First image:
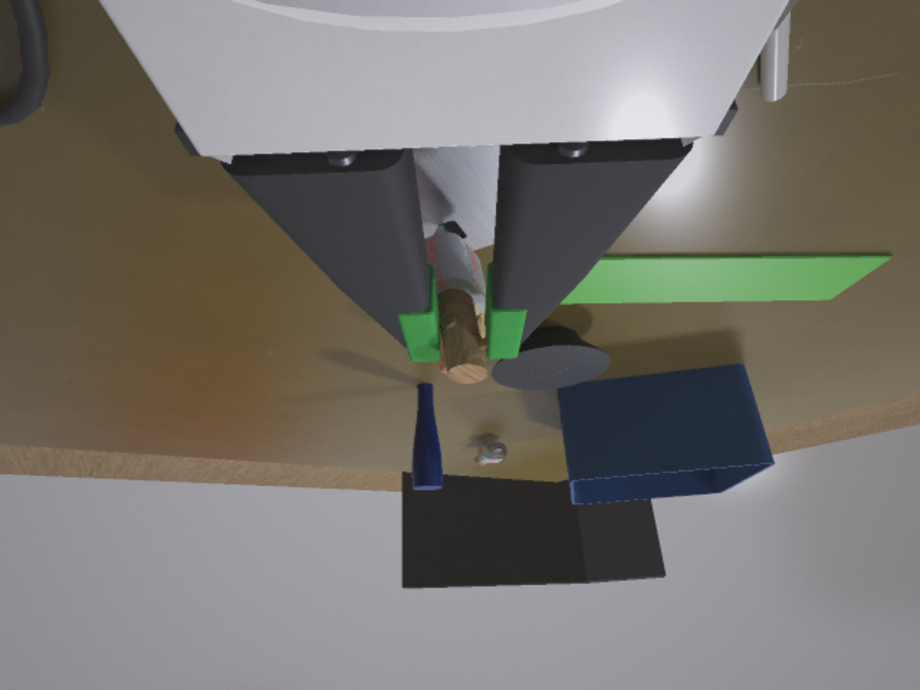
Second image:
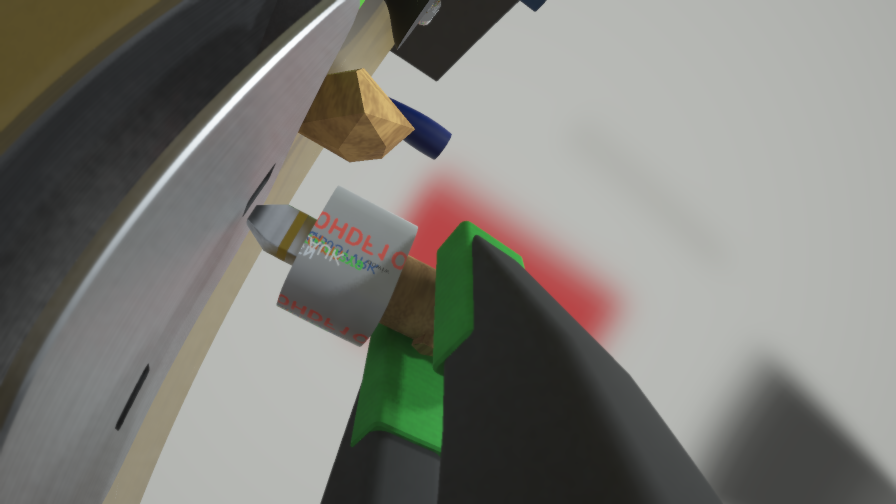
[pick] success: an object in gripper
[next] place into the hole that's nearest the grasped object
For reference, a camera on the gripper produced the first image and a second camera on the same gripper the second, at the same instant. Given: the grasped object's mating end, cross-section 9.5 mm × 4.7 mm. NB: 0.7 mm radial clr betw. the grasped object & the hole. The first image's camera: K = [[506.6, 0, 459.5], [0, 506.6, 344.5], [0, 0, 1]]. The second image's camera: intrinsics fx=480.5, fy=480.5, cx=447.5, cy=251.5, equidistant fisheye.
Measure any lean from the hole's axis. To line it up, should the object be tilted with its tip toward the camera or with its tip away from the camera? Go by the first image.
Tilt it 3° with its tip toward the camera.
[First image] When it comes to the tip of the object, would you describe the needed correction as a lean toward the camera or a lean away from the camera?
Toward
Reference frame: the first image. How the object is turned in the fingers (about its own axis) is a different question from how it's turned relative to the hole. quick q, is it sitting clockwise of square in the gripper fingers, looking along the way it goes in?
no
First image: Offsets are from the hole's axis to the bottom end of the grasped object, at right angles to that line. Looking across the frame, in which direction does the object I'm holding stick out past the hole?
To the left.
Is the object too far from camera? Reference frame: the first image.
No
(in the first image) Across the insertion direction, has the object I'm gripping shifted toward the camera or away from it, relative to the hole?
It has shifted toward the camera.
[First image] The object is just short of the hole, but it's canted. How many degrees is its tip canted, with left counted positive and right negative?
+6°
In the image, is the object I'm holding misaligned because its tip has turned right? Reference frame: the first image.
No
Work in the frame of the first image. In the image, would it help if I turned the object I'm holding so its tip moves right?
Yes
